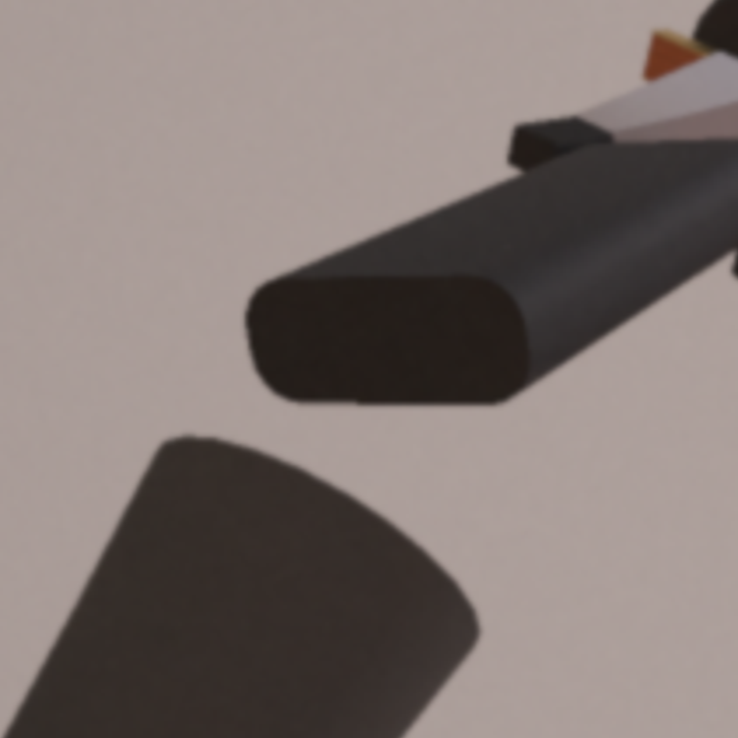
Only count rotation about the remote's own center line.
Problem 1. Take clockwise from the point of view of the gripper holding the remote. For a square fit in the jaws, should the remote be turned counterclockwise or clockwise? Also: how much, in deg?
21.6° counterclockwise

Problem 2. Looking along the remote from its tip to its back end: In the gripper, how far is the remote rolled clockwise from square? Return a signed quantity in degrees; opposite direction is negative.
-21.6
